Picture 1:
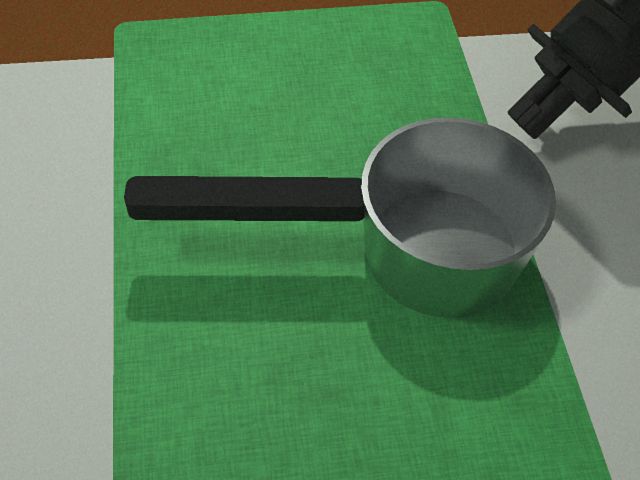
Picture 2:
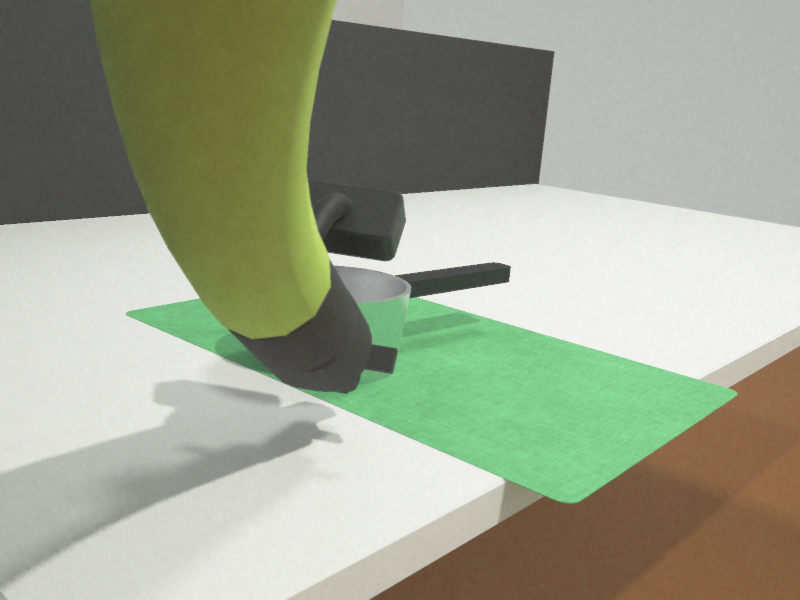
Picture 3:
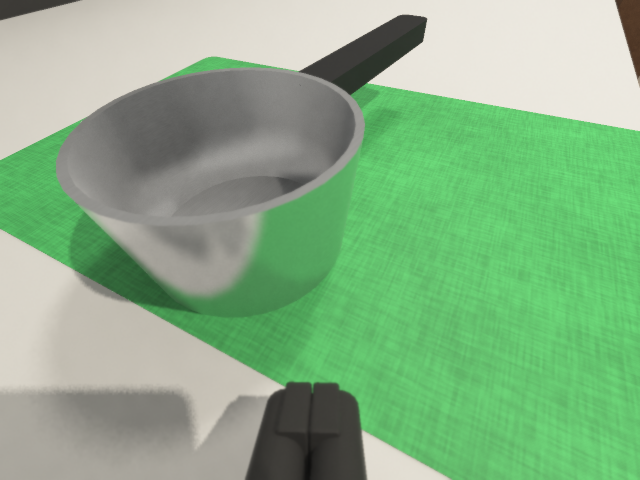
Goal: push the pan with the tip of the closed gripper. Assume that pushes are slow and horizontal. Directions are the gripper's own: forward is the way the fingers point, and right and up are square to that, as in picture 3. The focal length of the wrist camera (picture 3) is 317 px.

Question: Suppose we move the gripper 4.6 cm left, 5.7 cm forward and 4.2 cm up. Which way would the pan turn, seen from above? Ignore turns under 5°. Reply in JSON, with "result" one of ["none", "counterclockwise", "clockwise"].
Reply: {"result": "clockwise"}

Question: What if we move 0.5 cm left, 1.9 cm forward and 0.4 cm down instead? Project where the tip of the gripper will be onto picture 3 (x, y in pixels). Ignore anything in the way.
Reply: [300, 386]

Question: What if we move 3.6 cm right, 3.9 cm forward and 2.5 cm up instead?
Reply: [414, 284]

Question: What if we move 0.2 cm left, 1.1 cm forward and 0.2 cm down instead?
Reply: [308, 397]

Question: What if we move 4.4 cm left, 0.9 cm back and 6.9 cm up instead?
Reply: [94, 156]
